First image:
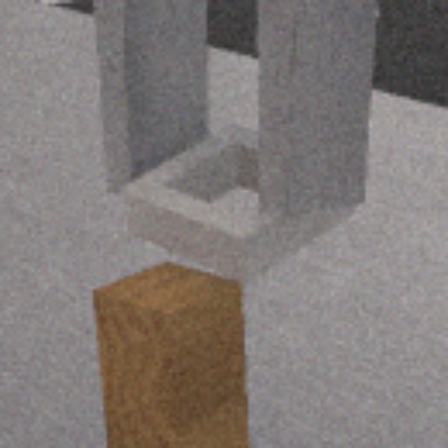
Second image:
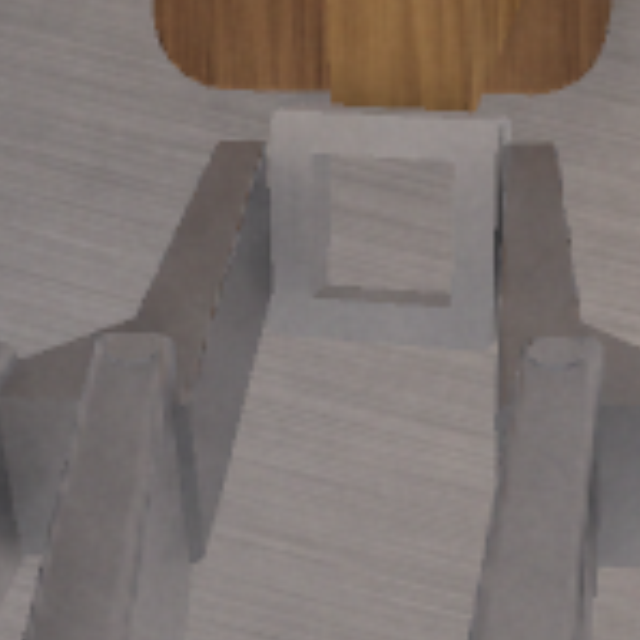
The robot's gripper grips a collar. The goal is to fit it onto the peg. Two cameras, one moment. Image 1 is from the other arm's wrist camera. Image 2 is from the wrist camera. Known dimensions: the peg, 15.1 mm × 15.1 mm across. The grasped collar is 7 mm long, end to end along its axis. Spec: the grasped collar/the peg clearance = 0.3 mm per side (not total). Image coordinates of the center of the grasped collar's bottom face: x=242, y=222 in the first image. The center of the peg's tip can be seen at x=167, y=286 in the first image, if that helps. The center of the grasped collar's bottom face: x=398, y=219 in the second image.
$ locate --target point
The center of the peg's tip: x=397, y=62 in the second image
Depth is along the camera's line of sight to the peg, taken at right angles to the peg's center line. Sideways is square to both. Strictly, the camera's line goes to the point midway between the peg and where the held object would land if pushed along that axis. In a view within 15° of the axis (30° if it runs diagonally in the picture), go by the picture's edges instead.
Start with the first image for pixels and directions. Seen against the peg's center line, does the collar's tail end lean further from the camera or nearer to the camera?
nearer
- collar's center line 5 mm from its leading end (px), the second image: x=386, y=226
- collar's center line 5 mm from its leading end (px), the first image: x=239, y=192
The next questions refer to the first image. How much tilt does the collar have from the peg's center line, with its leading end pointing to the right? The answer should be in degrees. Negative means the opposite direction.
+2.9
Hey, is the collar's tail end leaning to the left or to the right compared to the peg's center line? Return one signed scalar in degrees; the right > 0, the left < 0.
-2.9
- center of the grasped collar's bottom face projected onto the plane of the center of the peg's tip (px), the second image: x=405, y=205
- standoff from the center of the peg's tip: 4.7 mm
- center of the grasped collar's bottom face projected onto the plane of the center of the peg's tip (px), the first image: x=243, y=253
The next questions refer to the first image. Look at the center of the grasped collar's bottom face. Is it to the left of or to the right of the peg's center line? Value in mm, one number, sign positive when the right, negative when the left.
+11.3
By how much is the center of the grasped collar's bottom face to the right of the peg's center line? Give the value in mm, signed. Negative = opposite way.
+11.3
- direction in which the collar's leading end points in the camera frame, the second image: [0.19, -0.07, 0.98]
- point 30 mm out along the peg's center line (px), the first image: x=152, y=69
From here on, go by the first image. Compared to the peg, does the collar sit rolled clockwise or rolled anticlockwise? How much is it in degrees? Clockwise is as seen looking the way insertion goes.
0.8° clockwise
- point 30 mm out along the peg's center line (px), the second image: x=348, y=144
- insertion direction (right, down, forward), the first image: [0.05, 0.87, 0.49]
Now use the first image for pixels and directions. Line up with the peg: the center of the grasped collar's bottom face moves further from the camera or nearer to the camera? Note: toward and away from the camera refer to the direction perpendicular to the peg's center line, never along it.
nearer
